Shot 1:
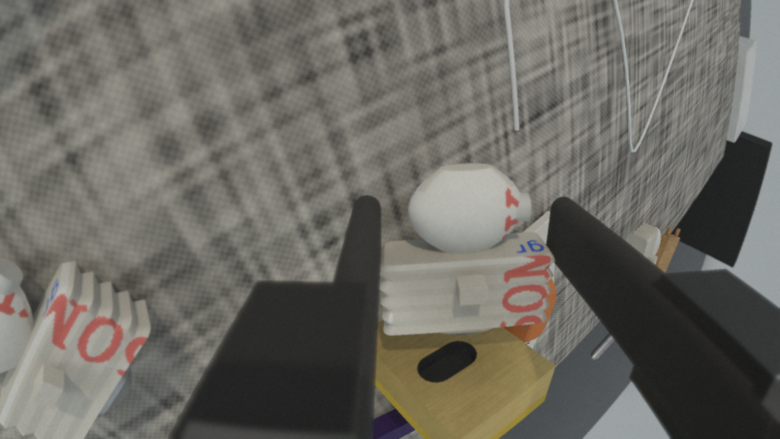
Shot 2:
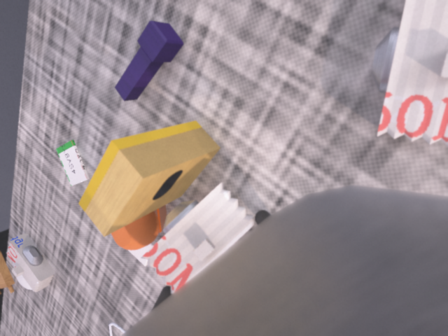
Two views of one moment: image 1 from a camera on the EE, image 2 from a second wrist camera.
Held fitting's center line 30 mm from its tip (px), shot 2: (214, 253)
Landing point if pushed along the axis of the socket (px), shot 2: (161, 193)
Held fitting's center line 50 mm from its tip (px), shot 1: (466, 192)
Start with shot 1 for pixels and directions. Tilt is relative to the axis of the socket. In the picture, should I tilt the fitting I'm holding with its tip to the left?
Yes
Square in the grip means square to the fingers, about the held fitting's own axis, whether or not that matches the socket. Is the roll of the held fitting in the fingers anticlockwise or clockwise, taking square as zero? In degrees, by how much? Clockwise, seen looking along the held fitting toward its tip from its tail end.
0°
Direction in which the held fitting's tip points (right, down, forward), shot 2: [-0.68, -0.73, 0.10]
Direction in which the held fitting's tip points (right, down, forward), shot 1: [0.07, 0.91, 0.41]
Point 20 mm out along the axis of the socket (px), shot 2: (193, 215)
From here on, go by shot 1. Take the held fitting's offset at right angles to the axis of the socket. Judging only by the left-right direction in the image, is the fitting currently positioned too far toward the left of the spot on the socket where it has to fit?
No
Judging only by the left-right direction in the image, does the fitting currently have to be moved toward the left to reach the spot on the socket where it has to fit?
Yes
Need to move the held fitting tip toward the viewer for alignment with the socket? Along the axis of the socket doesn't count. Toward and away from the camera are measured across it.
Yes
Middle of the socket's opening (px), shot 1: (447, 360)
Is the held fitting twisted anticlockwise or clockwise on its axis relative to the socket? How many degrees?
Clockwise, 35°
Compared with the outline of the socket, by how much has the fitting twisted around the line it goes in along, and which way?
Clockwise, 35°.
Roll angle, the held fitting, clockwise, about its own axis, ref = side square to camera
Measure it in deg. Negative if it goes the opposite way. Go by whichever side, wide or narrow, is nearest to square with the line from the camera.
-9
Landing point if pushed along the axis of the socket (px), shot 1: (462, 350)
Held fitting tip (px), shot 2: (174, 209)
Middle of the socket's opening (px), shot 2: (167, 185)
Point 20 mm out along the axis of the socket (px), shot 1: (449, 319)
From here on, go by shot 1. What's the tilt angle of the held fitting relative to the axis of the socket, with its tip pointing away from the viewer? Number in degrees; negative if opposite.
-5
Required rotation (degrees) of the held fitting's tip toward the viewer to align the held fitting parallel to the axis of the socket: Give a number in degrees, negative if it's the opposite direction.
-5
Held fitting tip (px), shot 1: (464, 330)
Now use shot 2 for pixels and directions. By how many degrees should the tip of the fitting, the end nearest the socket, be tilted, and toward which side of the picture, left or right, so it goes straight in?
2° to the right
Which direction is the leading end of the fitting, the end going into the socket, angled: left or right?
left
